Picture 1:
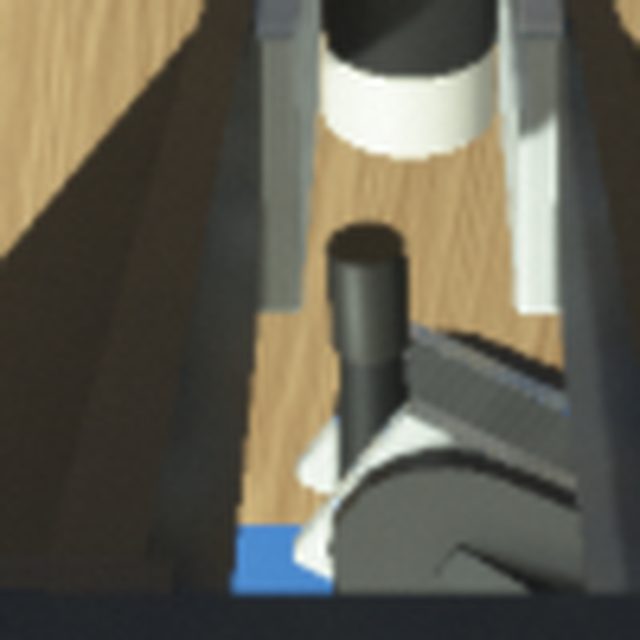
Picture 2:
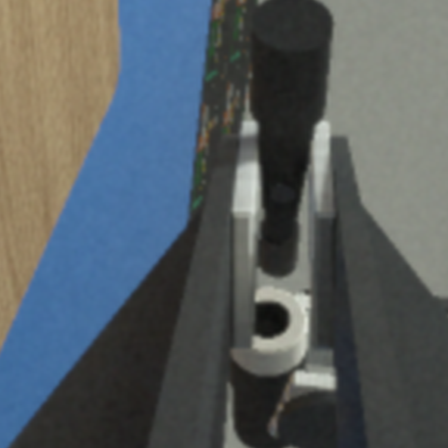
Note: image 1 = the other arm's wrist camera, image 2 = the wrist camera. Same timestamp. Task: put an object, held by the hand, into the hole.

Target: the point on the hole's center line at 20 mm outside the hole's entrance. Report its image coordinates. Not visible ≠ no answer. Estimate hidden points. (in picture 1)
(409, 351)
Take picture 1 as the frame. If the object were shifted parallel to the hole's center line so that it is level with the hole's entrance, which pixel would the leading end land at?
(364, 122)
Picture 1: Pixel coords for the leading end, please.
(365, 243)
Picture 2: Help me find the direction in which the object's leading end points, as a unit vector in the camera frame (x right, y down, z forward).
[-0.04, 0.59, 0.80]
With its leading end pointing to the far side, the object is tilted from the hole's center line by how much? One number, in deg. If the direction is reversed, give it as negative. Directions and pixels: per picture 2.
2
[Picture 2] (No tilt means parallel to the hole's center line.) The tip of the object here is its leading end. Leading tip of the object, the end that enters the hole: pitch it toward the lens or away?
Toward the lens
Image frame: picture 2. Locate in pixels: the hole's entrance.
(267, 319)
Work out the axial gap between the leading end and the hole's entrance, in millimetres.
10
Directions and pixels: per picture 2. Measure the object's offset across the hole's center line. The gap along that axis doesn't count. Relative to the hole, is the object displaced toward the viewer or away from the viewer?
Away from the viewer
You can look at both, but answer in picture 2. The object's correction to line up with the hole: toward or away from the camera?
Toward
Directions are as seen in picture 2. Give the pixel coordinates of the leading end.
(277, 262)
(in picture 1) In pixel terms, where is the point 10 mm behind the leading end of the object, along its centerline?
(371, 362)
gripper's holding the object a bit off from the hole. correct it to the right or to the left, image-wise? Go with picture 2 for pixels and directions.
to the left
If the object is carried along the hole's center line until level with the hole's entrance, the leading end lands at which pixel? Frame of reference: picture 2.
(277, 302)
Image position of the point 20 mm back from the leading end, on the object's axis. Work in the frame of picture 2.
(283, 172)
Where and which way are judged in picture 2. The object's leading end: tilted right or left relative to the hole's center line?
Left
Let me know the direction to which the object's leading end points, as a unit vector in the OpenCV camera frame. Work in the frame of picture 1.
[-0.03, -0.87, -0.49]
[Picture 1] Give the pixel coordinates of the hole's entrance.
(409, 111)
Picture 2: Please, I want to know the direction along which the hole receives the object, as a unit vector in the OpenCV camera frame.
[-0.01, 0.62, 0.78]
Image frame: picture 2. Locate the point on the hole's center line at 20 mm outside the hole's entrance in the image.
(267, 233)
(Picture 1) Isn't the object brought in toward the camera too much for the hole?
Yes
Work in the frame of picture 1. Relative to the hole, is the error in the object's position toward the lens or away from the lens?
Toward the lens
